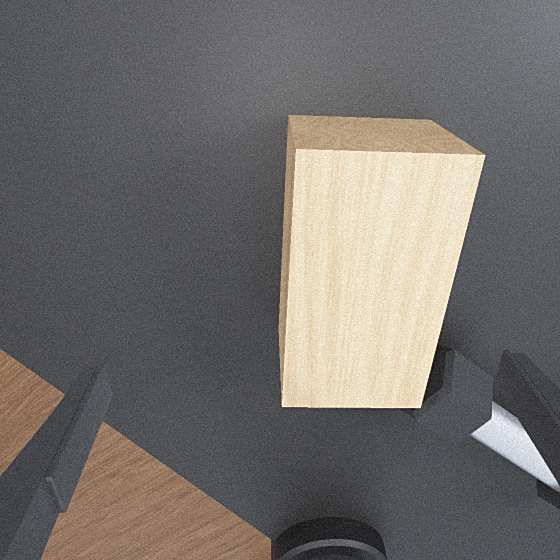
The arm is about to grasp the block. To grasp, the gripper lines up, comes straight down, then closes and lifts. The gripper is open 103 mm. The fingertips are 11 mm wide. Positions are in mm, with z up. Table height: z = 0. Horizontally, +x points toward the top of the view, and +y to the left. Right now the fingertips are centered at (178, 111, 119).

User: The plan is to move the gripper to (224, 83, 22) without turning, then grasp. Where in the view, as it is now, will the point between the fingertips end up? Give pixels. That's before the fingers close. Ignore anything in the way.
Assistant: (361, 117)

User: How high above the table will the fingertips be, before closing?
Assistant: 22 mm

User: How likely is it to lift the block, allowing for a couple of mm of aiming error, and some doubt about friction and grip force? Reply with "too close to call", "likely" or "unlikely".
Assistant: too close to call

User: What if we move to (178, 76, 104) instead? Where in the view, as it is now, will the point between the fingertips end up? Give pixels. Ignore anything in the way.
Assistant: (420, 335)

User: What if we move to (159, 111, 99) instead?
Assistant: (298, 375)

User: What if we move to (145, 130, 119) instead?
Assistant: (240, 457)
